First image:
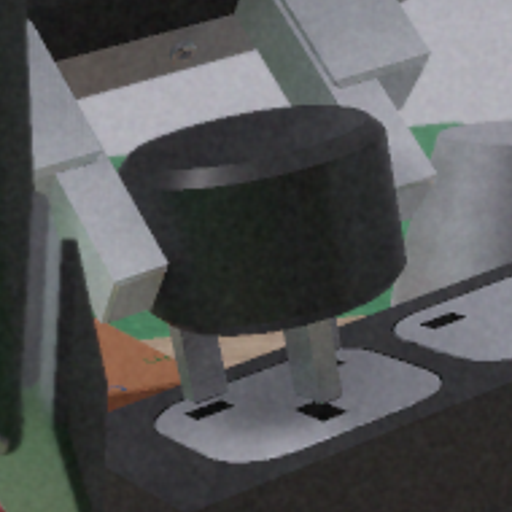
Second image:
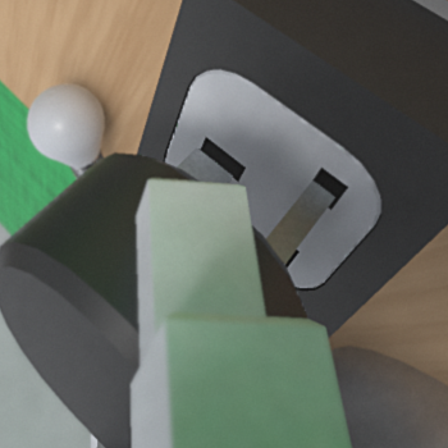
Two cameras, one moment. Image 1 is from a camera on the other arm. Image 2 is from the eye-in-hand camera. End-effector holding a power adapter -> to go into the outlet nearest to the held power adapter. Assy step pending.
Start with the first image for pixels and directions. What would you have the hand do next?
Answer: It's lined up and straight, so slide it straight in.
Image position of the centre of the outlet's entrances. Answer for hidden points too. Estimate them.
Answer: (296, 400)
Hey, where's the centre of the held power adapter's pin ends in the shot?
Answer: (294, 387)
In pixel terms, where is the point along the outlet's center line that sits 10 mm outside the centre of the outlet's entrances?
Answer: (284, 342)
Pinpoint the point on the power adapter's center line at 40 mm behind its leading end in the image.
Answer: (247, 142)
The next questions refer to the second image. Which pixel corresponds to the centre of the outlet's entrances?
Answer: (256, 186)
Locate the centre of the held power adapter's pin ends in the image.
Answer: (248, 193)
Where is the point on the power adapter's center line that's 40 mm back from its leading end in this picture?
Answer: (90, 373)
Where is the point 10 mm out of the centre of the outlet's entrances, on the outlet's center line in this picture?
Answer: (224, 223)
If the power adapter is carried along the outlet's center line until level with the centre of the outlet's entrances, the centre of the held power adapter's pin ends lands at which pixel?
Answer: (255, 185)
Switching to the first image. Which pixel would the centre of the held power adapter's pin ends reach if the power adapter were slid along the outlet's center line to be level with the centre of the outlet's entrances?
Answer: (296, 400)
